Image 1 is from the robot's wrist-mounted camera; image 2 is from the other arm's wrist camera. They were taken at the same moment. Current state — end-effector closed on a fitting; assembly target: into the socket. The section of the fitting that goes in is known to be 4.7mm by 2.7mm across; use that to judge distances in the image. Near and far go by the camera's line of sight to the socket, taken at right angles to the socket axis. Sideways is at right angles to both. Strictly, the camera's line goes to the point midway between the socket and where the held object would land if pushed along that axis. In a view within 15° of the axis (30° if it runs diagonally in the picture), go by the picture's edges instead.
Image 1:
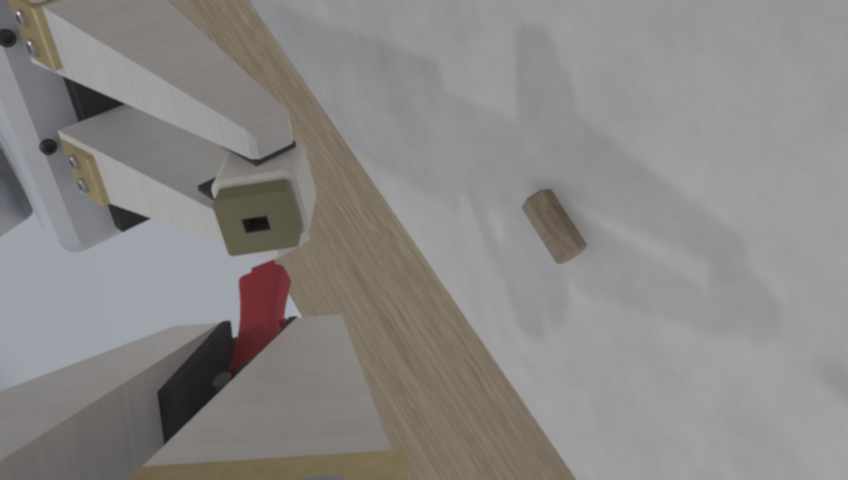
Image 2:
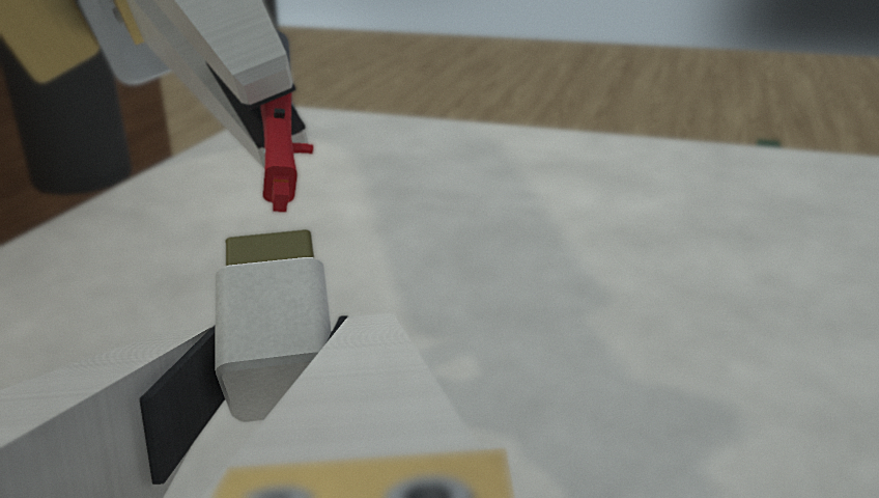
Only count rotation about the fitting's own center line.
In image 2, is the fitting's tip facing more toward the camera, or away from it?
toward

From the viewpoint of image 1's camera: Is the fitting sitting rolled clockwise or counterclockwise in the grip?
counterclockwise

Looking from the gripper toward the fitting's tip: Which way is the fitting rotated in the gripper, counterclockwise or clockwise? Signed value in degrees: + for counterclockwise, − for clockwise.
16
